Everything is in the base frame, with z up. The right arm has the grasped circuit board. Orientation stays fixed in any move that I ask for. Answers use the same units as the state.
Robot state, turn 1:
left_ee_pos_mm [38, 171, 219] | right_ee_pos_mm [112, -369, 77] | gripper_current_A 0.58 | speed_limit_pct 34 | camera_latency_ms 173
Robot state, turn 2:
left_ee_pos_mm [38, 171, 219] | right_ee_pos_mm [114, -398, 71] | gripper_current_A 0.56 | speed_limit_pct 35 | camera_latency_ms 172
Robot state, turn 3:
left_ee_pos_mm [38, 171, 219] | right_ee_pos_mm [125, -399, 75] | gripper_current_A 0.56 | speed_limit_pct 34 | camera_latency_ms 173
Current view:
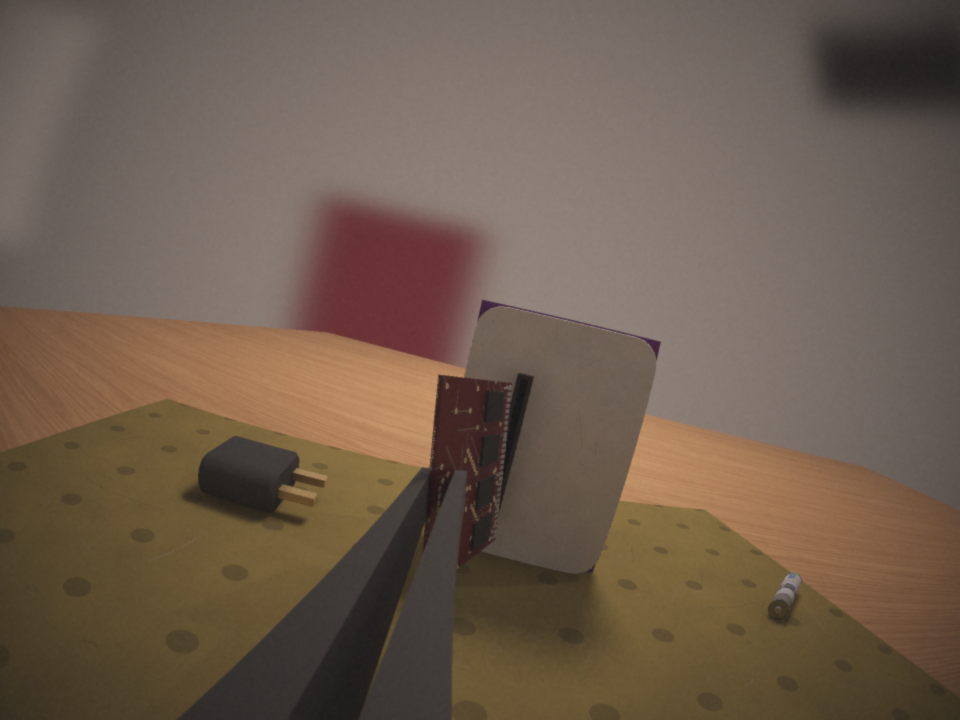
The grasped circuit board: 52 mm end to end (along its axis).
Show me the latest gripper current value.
0.56 A
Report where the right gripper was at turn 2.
[114, -398, 71]
